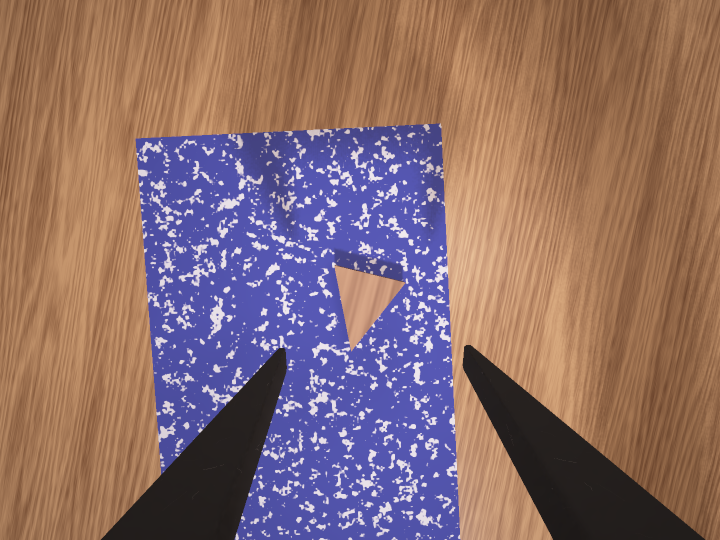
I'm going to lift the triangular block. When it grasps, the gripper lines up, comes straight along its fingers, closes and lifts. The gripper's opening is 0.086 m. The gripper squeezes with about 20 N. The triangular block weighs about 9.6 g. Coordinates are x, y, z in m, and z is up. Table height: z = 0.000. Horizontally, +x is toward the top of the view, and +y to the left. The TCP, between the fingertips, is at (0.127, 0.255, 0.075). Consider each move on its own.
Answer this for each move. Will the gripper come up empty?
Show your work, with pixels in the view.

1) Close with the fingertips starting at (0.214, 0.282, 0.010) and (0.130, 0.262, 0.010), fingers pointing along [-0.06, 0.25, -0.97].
Open fingertips: (327, 198) and (357, 325)
Their height above the table: 0.010 m
Way in: a finger hits the triangular block at (366, 324).
Answer: Yes

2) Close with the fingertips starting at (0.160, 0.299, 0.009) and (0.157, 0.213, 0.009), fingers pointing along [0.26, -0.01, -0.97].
Open fingertips: (302, 279) and (431, 285)
Their height above the table: 0.009 m
Way in: clear.
The fingers overlap it by 0.005 m from their tips.
Width at the pads: 0.045 m
Once gripped, the pads press on it about 5° from head-on.
Weight: about 9.6 g
Center of mass: (363, 298)
The pads can hold that.
Answer: No
